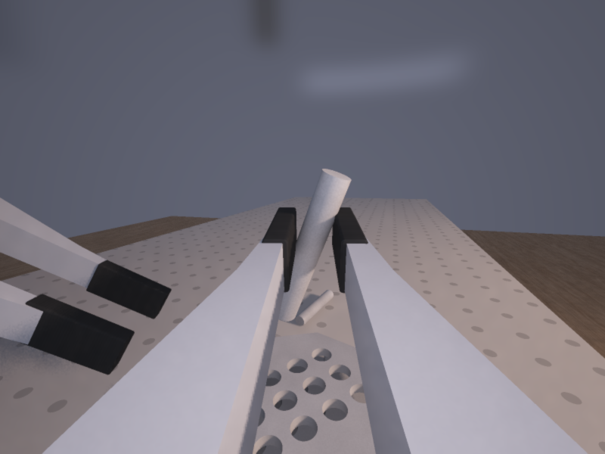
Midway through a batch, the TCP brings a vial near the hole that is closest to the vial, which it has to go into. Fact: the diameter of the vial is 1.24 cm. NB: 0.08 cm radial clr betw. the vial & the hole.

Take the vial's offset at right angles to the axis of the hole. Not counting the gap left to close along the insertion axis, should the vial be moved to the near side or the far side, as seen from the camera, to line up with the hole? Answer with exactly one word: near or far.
far
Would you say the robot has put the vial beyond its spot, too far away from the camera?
No
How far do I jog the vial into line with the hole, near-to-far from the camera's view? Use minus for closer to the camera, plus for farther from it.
+3.9 mm
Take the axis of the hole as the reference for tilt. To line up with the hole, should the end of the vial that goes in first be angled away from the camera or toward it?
toward
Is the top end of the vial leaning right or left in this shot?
Right.
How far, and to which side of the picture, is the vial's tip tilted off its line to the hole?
18° to the left
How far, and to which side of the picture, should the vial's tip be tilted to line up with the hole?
18° to the right
